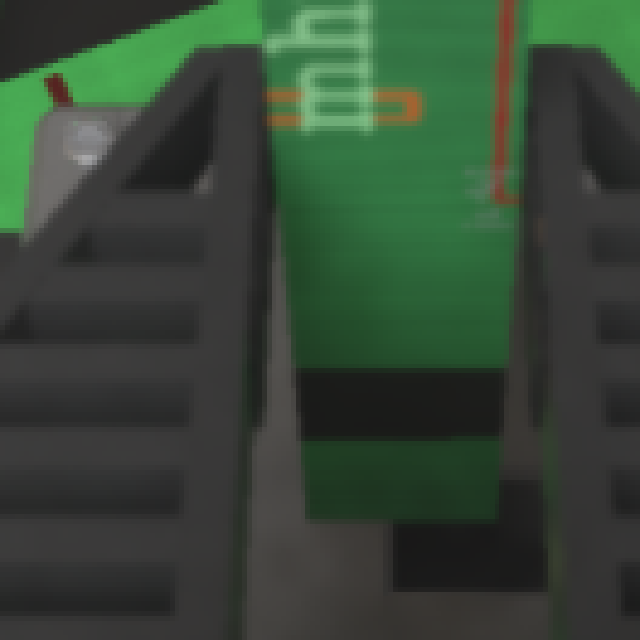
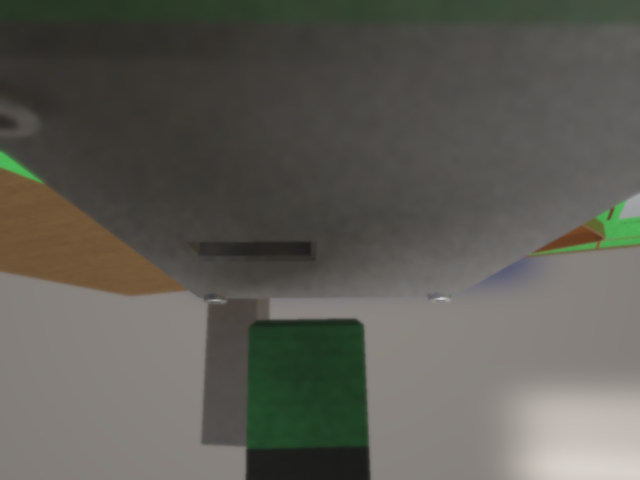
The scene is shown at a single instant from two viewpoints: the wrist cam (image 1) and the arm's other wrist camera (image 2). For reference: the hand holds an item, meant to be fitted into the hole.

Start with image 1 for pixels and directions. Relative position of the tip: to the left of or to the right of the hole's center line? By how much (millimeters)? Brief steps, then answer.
Tip at (401, 478), hole at (495, 531)
Gap along the axis ≈ 9.6 mm
Pushed straight in, it lands at (401, 528)
Its miss has a component of 93.5 px to the left
Scale that way ≈ 12.26 px/mm
Offset = 93.5 / 12.26 = 7.6 mm
Answer: 7.6 mm left

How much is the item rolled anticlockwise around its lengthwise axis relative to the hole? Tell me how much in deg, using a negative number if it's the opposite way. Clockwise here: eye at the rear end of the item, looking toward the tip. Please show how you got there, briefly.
Across its tip, its midline runs from (320, 478) to (483, 478)
Matched to the hole, that would run from (320, 478) to (483, 478)
So it's rolled about 0°
Answer: 0
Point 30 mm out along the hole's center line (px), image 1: (509, 361)
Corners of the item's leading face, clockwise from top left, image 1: (321, 444), (482, 443), (483, 513), (319, 514)
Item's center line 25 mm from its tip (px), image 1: (400, 329)
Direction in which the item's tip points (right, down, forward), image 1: [0.01, 0.58, 0.82]
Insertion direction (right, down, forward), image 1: [0.00, 0.58, 0.81]
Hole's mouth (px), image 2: (251, 252)
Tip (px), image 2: (306, 321)
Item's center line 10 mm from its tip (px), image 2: (307, 399)
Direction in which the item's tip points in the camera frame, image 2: [-0.02, -0.96, 0.27]
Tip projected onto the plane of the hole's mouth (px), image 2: (306, 252)
